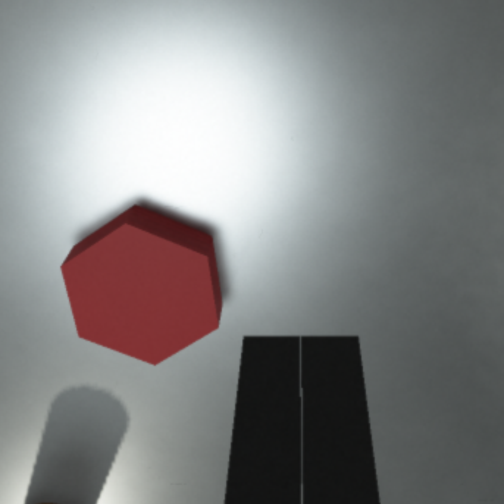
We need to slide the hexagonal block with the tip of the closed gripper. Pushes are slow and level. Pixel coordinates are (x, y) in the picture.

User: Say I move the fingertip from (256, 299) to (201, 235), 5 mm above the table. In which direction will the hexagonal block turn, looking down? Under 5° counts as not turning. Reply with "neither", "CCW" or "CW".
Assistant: CCW
